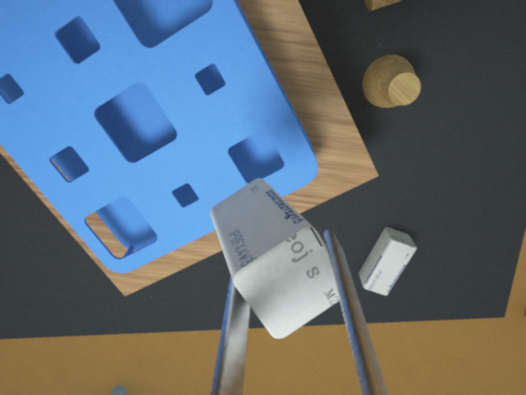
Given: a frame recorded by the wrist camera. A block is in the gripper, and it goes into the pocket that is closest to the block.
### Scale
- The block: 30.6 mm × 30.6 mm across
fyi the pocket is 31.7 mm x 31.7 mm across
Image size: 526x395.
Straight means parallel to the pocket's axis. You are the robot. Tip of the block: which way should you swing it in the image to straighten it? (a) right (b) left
a
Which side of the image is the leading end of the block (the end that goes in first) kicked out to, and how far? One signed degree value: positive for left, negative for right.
14°
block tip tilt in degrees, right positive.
-14
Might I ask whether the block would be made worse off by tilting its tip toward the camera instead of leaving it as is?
No
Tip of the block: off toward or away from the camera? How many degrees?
Away, 10°
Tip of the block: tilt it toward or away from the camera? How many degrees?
Toward, 10°
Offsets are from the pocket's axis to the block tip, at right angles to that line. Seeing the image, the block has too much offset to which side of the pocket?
The right
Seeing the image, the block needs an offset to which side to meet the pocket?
The left
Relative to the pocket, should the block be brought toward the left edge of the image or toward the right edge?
It should be brought toward the left edge.
